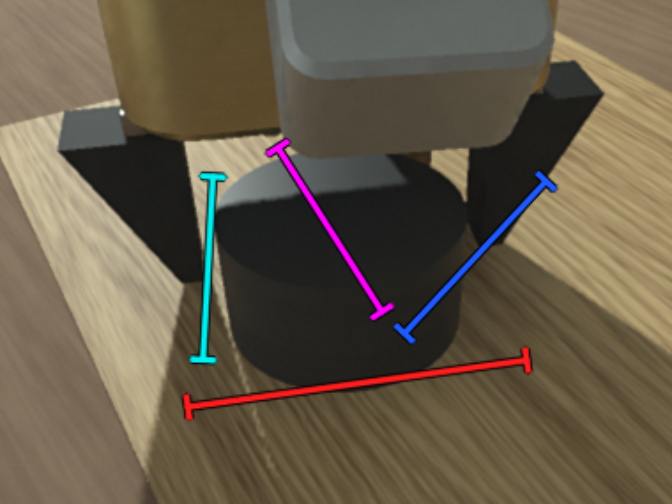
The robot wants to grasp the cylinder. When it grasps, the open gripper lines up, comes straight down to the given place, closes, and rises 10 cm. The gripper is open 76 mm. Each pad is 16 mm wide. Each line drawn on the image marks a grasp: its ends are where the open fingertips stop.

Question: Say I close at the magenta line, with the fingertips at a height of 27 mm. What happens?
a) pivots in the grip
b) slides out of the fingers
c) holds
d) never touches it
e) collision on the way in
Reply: c
